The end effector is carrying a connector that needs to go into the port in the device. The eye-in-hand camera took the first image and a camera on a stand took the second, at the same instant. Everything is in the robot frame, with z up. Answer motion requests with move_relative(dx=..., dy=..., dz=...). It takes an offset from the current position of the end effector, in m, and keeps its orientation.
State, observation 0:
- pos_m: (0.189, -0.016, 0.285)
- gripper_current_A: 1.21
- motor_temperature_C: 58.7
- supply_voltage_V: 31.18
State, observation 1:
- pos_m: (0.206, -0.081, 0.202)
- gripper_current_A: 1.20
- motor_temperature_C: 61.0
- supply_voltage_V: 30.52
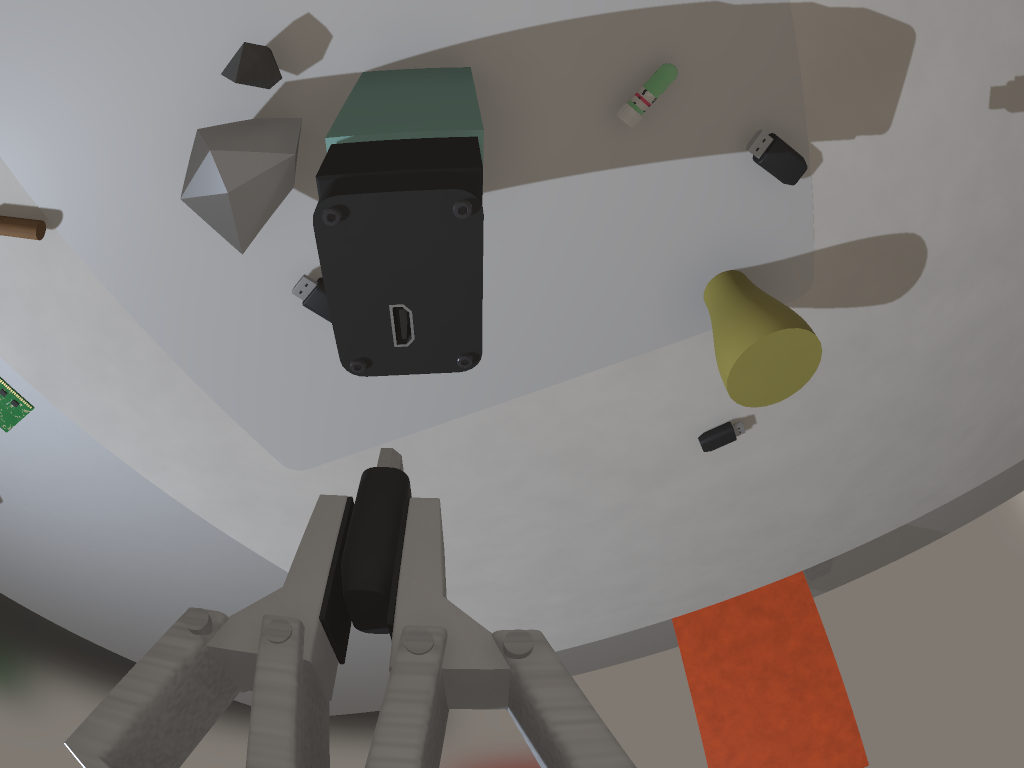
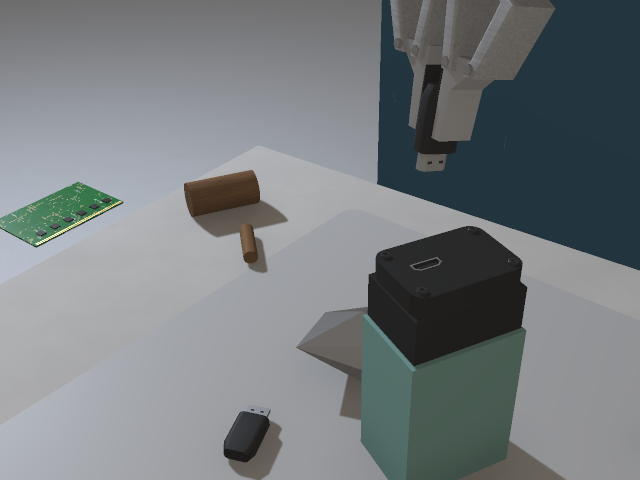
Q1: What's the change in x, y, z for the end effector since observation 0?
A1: (0.017, -0.065, -0.083)
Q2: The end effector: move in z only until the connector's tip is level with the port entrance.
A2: move_relative(dx=0.000, dy=0.000, dz=-0.052)
